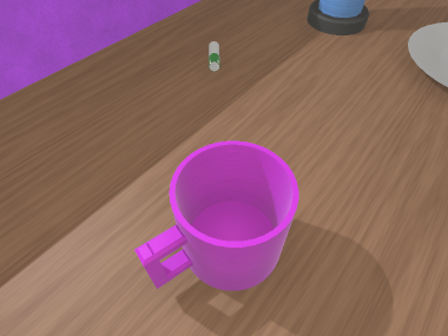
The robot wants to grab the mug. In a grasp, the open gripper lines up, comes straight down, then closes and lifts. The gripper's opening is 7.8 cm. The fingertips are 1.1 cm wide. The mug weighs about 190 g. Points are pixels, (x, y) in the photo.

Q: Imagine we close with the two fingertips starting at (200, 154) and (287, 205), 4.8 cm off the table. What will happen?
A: A finger hits the mug on the way in.
